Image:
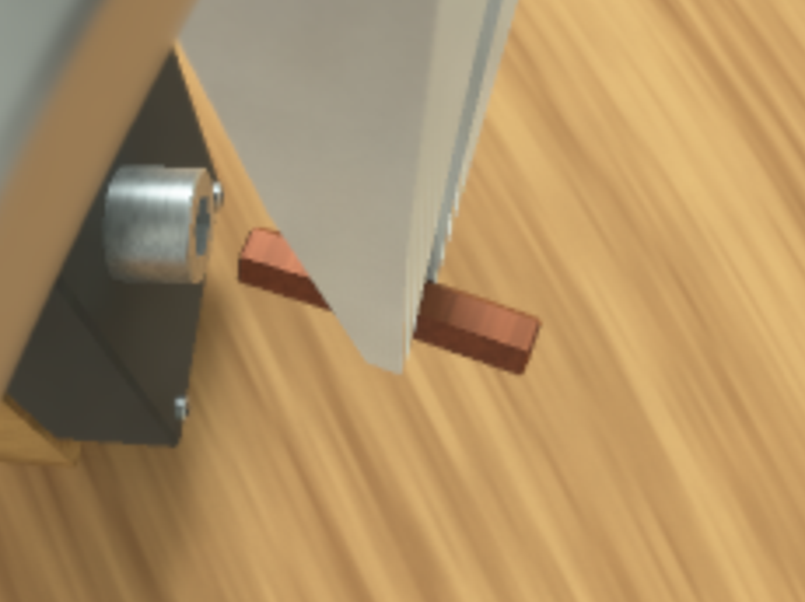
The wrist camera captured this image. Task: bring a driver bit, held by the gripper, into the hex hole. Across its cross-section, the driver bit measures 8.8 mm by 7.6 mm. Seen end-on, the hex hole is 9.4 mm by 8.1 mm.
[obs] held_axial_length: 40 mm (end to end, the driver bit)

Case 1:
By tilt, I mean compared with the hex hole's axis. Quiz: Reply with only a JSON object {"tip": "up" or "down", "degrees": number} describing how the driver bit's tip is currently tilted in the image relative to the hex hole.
{"tip": "up", "degrees": 13.4}
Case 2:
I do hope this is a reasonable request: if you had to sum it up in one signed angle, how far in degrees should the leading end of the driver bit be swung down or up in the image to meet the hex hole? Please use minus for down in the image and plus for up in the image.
-13.4°
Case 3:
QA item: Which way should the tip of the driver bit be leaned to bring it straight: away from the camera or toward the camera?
The tip should be leaned 5.6° toward the camera.
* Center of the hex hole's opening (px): [202, 226]
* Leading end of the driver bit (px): [247, 253]
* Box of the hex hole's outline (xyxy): [194, 196, 209, 257]
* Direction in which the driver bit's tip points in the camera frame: [-0.94, -0.34, 0.05]
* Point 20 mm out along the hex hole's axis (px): [349, 235]
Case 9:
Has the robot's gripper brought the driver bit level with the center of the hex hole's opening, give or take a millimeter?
No
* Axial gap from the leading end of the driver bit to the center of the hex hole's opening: 6.5 mm
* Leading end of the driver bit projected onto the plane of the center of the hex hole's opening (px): [201, 250]
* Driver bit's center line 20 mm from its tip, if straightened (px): [395, 263]
